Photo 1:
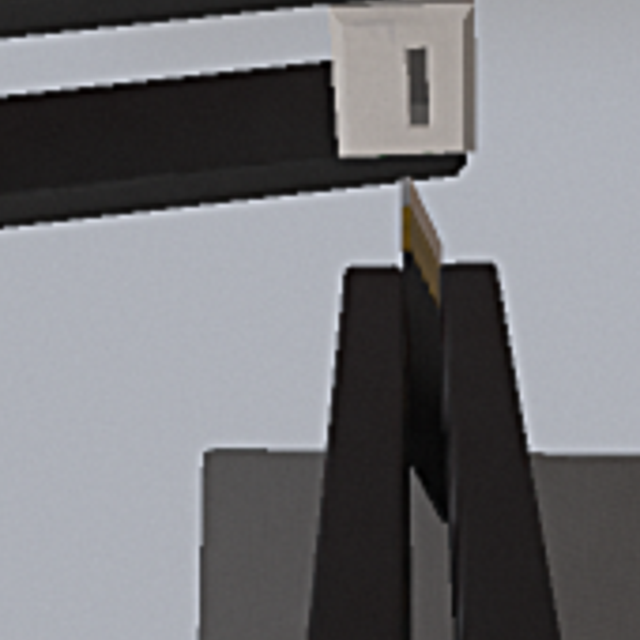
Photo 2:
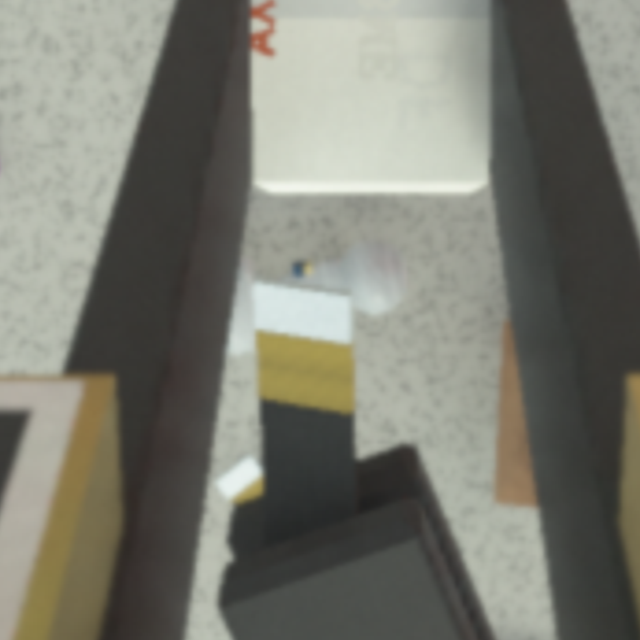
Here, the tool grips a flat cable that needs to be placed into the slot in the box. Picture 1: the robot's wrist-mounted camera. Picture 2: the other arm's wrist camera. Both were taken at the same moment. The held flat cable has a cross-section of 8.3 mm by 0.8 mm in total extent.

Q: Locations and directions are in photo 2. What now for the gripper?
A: Turn the flat cable 18.8° clockwise, as seen from its back end. Move the flat cable 5.6 mm right. Then push it straight in.

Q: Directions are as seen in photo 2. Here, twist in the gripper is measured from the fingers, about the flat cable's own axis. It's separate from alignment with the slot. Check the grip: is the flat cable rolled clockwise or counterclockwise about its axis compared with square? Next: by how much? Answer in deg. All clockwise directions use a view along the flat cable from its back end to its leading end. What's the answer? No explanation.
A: Counterclockwise, 18.8°
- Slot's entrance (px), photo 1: (419, 89)
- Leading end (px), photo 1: (421, 211)
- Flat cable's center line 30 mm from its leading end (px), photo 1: (426, 465)
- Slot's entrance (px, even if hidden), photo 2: (371, 154)
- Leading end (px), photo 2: (302, 287)
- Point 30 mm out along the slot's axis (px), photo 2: (371, 498)
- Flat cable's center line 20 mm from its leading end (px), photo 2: (310, 515)
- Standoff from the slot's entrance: 11.3 mm
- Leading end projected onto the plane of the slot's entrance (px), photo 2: (301, 155)
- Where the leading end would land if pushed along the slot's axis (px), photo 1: (419, 136)

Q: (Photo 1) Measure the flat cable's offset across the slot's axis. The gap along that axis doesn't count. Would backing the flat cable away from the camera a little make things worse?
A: Yes

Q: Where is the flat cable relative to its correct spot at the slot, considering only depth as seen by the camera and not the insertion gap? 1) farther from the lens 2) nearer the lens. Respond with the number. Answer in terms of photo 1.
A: 1
